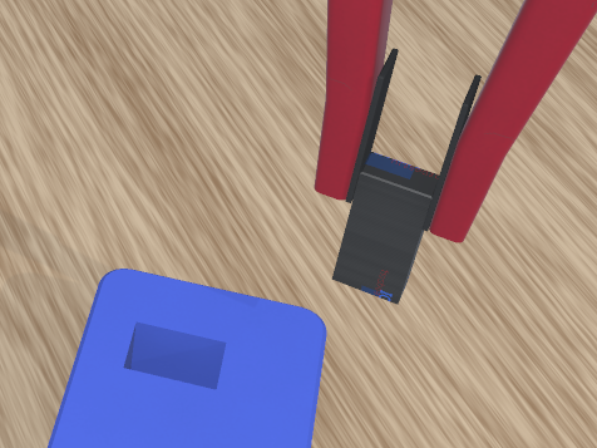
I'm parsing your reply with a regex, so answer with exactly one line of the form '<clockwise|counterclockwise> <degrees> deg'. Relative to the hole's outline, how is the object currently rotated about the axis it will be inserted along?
clockwise 12 deg
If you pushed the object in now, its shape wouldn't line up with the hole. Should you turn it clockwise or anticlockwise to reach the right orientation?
Turn it anticlockwise.
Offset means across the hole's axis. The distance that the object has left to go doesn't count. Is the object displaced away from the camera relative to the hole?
Yes
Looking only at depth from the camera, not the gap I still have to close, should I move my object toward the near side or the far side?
Toward the near side.
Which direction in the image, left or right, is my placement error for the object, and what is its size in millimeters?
Right, 40.1 mm
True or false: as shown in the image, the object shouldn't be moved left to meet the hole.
False
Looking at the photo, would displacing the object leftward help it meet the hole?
Yes
